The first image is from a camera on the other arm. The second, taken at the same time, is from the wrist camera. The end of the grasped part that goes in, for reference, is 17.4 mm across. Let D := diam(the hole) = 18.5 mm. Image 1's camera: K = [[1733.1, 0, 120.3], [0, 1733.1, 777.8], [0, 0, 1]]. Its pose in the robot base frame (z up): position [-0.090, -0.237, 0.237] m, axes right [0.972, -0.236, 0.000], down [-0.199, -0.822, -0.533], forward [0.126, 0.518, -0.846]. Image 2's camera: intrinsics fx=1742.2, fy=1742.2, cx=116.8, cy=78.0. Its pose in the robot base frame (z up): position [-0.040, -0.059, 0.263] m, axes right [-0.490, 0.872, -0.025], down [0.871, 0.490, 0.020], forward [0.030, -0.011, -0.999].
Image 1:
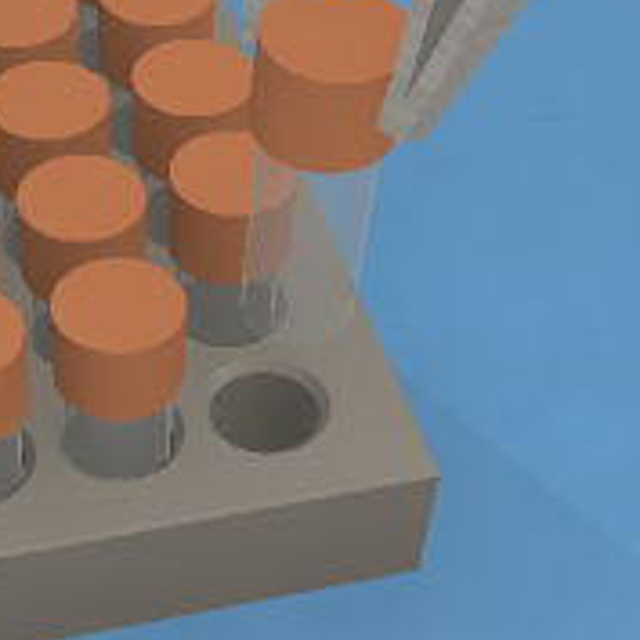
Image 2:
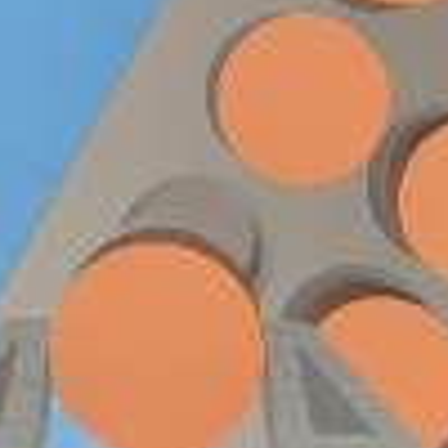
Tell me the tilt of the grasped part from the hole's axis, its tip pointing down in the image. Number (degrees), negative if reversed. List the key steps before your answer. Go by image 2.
Tip at (168, 280)
30 mm back along its center line: (161, 319)
If it were straight, that would be at (170, 319)
The difference has a component of 0.6 px down in the image
At about 9.35 px/mm, that's 0.6 / 9.35 = 0.1 mm
Its tail end leans asin(0.1 / 30) = 0° that way
So: 0
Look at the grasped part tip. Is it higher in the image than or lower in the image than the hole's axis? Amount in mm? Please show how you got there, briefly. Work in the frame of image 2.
Tip at (168, 280), hole at (195, 253)
Gap along the axis ≈ 23.1 mm
Pushed straight in, it lands at (167, 257)
Its miss has a component of 4.2 px down in the image
Scale that way ≈ 7.28 px/mm
Offset = 4.2 / 7.28 = 0.6 mm
So: Lower, 0.6 mm
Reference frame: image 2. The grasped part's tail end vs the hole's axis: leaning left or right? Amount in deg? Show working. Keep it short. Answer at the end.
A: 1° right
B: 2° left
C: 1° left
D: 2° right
Tip at (168, 280)
30 mm back along its center line: (161, 319)
If it were straight, that would be at (170, 319)
The difference has a component of 8.9 px left
At about 9.39 px/mm, that's 8.9 / 9.39 = 0.9 mm
Its tail end leans asin(0.9 / 30) = 2° that way, so its tip points right
So: B
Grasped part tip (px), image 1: (295, 309)
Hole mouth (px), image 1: (264, 404)
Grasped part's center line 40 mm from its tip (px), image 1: (327, 89)
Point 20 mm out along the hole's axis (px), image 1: (273, 313)
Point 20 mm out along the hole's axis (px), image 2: (198, 272)
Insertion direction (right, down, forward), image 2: [0.02, -0.02, 1.00]
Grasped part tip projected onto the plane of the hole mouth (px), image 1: (283, 415)
